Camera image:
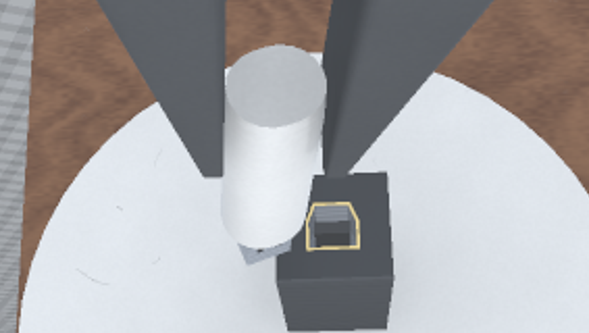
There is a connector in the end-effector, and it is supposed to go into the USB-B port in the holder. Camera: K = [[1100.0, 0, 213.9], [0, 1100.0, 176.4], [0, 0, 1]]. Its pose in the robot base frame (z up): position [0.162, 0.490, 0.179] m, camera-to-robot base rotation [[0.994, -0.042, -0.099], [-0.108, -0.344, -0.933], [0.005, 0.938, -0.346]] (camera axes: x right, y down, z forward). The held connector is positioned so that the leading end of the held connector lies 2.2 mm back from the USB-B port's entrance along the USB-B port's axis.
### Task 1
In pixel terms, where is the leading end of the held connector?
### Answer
[260, 240]
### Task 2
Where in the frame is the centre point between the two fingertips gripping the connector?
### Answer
[272, 128]
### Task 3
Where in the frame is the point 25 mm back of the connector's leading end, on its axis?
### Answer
[266, 179]
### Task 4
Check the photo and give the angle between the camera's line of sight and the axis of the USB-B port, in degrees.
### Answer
18
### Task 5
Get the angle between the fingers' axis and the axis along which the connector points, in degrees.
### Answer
0
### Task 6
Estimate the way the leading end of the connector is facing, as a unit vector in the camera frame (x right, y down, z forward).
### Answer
[0.00, 0.43, 0.90]
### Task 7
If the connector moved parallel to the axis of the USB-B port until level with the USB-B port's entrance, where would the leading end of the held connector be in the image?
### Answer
[261, 244]
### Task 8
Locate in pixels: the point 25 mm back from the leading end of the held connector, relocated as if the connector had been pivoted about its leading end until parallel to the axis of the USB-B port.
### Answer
[248, 193]
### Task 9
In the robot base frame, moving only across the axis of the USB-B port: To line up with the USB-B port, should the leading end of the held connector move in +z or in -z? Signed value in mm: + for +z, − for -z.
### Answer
-2.9
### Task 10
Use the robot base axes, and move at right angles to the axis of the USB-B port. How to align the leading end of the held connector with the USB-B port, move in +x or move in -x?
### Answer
+x
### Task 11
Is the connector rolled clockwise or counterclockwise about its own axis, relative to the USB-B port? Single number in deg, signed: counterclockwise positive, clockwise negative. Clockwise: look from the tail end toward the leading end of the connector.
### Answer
22
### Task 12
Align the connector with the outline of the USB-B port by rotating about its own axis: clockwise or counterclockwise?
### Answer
clockwise
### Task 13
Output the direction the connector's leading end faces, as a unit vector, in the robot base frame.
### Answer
[-0.11, -0.99, 0.09]
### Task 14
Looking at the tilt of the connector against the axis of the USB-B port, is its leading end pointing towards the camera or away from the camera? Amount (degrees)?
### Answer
4° towards
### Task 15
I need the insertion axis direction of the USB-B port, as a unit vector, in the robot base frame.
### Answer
[0.01, -1.00, 0.00]
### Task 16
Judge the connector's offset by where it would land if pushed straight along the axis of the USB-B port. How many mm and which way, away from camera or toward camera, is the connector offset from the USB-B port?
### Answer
1.4 mm toward the camera.
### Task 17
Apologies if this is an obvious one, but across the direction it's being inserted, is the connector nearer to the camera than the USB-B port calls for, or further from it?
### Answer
nearer
